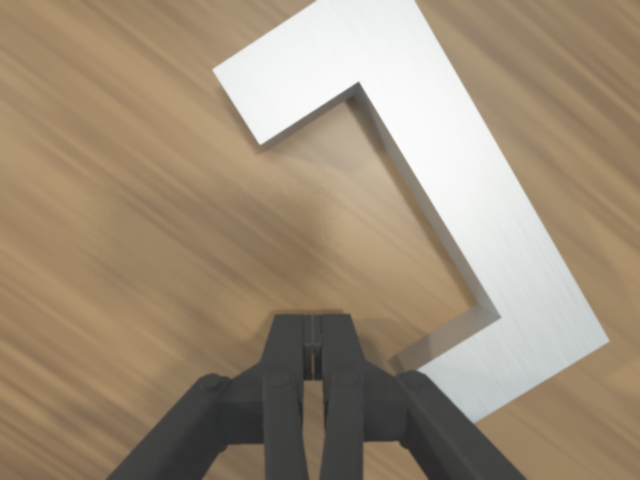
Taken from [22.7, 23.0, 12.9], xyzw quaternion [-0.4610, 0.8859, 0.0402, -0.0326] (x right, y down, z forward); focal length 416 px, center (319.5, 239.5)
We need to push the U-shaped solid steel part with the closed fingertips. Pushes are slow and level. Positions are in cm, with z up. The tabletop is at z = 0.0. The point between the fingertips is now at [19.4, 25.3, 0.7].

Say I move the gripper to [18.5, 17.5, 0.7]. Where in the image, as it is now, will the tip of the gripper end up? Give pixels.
[546, 205]

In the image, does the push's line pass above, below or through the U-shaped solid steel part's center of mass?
Below it

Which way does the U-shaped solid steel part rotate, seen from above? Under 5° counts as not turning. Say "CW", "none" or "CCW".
CCW

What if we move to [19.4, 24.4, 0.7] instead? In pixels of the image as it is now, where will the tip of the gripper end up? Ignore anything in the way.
[335, 315]

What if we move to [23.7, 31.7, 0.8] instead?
[49, 339]
